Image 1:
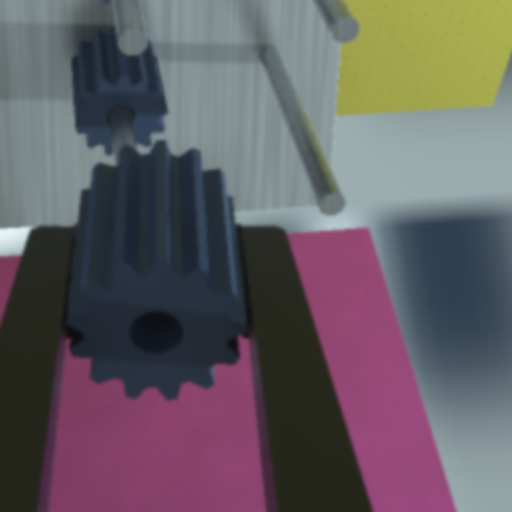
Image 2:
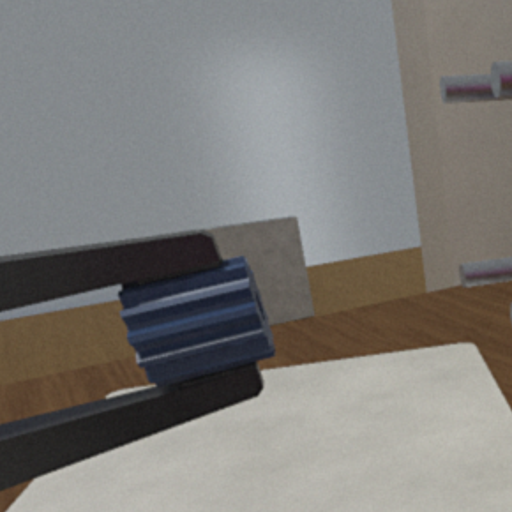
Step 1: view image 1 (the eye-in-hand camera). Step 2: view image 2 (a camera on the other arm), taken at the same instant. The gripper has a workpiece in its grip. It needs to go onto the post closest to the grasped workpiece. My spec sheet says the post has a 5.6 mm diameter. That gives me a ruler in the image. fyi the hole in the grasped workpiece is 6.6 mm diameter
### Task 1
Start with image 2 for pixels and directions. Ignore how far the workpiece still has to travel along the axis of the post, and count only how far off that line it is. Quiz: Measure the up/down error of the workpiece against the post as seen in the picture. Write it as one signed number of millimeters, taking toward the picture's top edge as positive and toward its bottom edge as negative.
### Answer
-0.7 mm

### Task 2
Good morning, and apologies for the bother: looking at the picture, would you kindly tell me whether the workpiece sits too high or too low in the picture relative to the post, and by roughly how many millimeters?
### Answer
Too low, by 0.7 mm

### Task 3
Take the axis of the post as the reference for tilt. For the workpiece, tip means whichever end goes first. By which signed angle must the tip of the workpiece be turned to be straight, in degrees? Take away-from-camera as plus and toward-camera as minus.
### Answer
+2°

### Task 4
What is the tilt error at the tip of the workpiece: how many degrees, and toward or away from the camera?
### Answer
2° toward the camera

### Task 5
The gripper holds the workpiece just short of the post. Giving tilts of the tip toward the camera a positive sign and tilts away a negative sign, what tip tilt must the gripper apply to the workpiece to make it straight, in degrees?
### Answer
-2°

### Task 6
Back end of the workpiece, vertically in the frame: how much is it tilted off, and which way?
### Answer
6°, down
